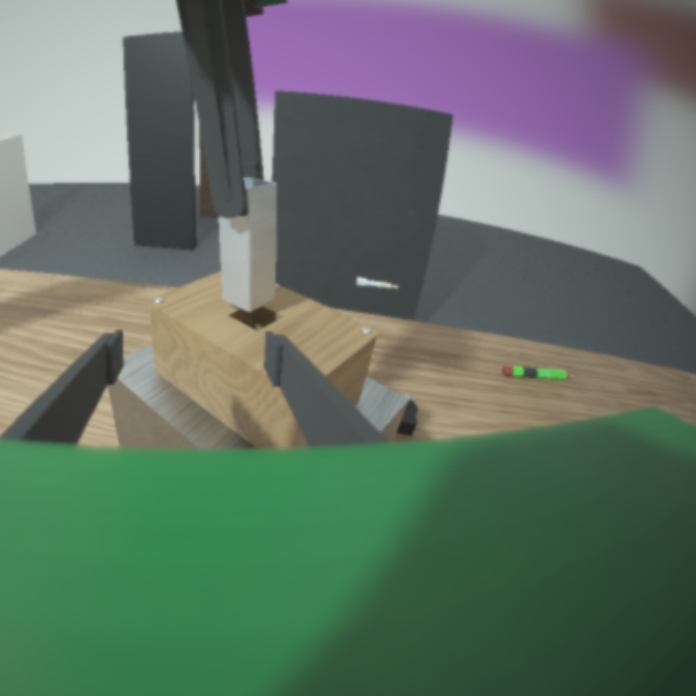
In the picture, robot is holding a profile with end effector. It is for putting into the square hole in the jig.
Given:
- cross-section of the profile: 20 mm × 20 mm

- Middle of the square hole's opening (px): (255, 315)
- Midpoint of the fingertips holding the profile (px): (242, 209)
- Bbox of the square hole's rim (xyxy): [227, 302, 284, 331]
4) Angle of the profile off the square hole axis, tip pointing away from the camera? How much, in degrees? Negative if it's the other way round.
0
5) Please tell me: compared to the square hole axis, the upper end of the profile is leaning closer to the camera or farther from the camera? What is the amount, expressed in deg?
0°
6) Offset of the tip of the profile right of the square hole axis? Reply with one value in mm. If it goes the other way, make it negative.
-4.3
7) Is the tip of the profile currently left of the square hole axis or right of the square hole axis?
Left
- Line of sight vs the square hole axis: 60°
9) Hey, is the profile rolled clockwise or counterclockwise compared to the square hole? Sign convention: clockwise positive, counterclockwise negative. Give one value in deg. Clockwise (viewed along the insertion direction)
0
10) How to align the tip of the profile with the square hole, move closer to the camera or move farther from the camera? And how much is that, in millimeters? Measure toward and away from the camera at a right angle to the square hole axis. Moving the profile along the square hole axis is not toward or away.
Closer, 6.7 mm
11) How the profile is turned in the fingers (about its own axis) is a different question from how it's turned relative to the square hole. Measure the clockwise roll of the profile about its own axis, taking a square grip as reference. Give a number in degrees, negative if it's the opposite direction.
26
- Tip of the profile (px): (248, 298)
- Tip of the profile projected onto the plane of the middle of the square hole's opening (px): (248, 308)
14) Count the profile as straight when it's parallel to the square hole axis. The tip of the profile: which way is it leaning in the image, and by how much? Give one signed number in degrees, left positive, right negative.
-3°
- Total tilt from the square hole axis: 3°
